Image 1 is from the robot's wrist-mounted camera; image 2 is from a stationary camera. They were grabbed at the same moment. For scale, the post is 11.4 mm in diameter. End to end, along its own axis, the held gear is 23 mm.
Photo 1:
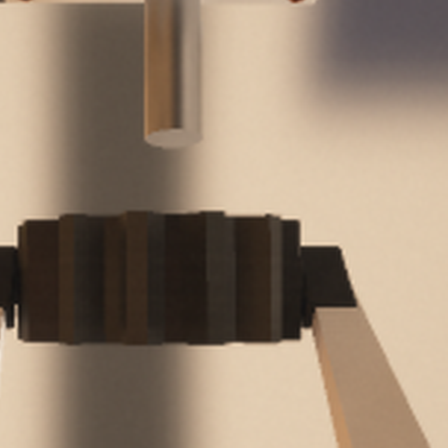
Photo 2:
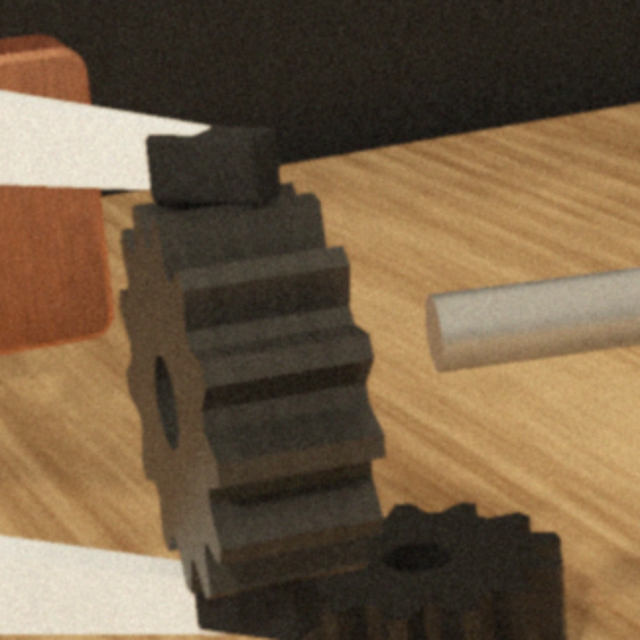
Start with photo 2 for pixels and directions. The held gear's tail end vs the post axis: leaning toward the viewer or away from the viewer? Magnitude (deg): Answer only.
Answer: toward, 7°
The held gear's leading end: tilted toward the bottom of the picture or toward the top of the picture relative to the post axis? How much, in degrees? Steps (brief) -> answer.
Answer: Leading end at (322, 376)
20 mm back along its center line: (184, 399)
If it were straight, that would be at (180, 395)
The difference has a component of 5.0 px toward the bottom of the picture
At about 7.21 px/mm, that's 5.0 / 7.21 = 0.7 mm
Its tail end leans asin(0.7 / 20) = 2° that way, so its leading end points toward the top of the picture
Answer: up, 2°
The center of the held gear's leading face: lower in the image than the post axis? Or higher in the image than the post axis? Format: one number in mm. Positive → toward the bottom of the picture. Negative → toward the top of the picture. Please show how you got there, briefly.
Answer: Leading end at (322, 376), post at (434, 333)
Gap along the axis ≈ 17.0 mm
Pushed straight on, it lands at (439, 360)
Its miss has a component of 26.8 px toward the bottom of the picture
Scale that way ≈ 7.01 px/mm
Offset = 26.8 / 7.01 = 3.8 mm
Answer: 3.8
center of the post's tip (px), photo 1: (173, 138)
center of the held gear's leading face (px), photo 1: (157, 225)
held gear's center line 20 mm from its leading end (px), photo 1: (157, 326)
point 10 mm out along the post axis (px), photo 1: (174, 187)
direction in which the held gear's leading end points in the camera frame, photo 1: [0.00, -1.00, 0.02]
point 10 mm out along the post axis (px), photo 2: (365, 342)
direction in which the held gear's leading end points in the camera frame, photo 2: [0.94, -0.16, 0.31]
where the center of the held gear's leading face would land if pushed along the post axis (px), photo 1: (156, 142)
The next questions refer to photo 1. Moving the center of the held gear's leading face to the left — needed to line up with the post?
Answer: no
